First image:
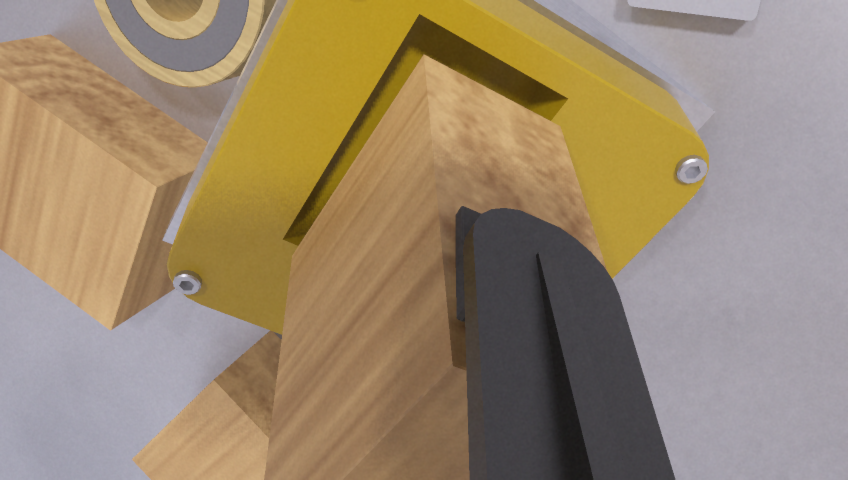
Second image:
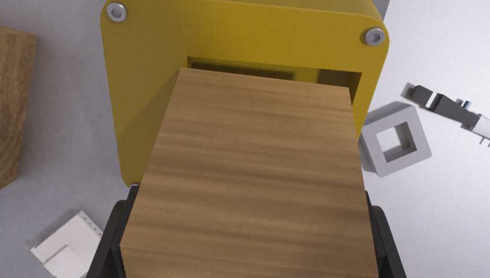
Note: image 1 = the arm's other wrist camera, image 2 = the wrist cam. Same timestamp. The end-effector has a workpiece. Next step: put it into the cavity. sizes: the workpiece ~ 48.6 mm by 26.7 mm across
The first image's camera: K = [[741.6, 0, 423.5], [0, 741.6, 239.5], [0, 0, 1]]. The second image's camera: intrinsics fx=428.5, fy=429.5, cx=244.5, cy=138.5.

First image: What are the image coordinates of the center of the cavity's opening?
(416, 173)
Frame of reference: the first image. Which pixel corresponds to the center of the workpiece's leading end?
(417, 194)
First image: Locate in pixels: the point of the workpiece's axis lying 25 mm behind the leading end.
(423, 296)
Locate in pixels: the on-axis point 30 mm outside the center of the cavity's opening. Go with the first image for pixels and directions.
(421, 286)
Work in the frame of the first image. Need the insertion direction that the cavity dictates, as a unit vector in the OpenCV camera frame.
[-0.03, -0.62, 0.78]
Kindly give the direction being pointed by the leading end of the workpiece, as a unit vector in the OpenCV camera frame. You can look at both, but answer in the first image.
[-0.05, -0.67, 0.74]
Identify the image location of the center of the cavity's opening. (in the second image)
(269, 105)
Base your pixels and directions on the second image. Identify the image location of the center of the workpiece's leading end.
(259, 112)
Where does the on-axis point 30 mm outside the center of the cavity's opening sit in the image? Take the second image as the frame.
(270, 173)
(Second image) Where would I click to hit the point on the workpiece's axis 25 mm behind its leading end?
(254, 171)
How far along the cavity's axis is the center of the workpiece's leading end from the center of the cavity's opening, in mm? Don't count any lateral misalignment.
2.0 mm
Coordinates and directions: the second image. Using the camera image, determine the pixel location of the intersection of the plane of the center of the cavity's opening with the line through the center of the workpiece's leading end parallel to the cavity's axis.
(259, 108)
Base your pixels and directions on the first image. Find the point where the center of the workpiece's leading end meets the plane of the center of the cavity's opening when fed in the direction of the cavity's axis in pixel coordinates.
(417, 188)
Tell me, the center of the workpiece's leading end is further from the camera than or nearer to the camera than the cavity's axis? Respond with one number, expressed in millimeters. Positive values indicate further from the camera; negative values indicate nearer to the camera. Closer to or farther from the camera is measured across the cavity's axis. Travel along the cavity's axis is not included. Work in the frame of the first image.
3.2
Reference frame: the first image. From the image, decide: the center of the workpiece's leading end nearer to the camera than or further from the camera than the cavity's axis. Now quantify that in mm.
3.2 mm further
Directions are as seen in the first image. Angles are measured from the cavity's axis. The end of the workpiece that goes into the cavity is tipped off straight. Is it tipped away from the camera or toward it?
toward
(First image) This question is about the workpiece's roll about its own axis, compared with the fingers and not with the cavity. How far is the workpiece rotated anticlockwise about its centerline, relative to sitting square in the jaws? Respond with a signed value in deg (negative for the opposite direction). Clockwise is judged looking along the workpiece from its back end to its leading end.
-4.7
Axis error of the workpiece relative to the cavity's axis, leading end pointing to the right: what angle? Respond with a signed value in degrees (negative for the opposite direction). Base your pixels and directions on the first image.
-0.7
